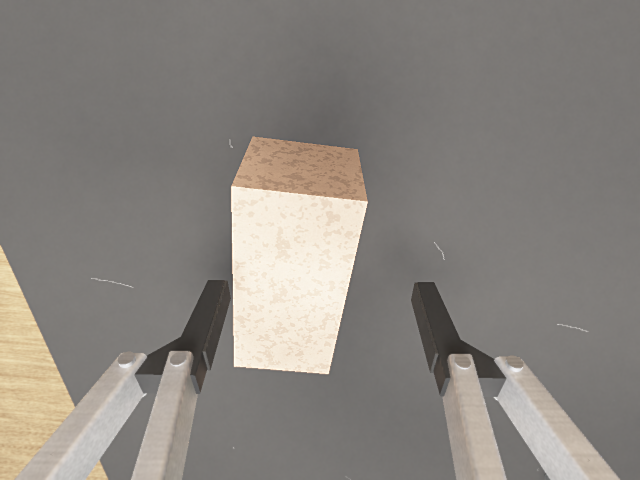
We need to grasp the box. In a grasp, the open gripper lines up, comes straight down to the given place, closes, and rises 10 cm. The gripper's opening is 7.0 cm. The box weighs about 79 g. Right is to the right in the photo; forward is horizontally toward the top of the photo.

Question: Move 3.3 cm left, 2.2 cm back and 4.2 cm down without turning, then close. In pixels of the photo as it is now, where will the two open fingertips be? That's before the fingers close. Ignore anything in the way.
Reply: [188, 263] and [325, 264]

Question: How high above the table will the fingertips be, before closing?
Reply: 3.3 cm

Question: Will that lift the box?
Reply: No.

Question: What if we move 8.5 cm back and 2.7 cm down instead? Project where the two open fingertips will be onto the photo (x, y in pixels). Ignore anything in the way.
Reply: [259, 366] and [382, 367]

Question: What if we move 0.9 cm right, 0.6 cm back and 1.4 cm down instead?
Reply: [259, 277] and [425, 278]

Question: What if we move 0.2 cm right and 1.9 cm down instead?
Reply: [243, 258] and [409, 260]

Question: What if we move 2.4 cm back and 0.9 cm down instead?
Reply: [241, 316] and [400, 318]

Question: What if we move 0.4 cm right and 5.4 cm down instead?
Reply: [259, 214] and [400, 216]

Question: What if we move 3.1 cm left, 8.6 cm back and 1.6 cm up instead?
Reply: [184, 442] and [329, 444]
